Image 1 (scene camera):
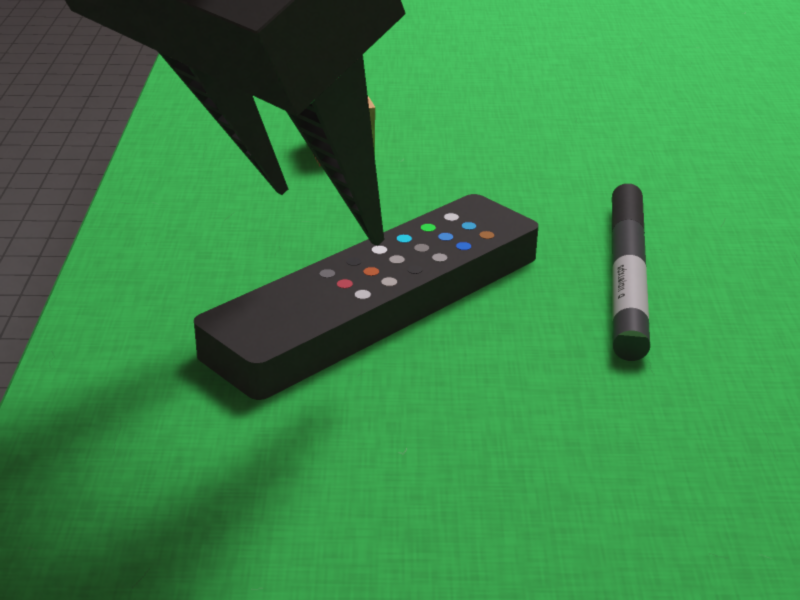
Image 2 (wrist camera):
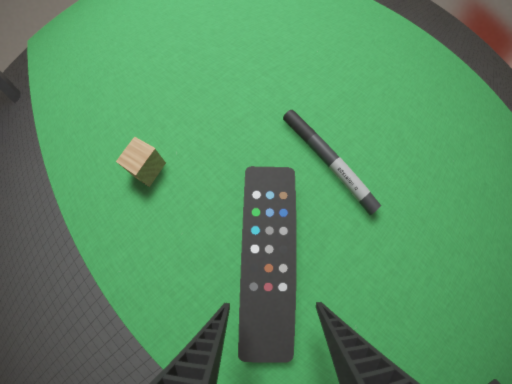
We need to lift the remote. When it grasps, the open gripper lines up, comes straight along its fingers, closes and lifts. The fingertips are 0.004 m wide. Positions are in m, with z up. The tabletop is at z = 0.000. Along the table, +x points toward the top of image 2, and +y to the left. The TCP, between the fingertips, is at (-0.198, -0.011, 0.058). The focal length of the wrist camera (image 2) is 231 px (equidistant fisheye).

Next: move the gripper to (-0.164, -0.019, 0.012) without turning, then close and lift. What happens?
A finger hits the remote on the way in.
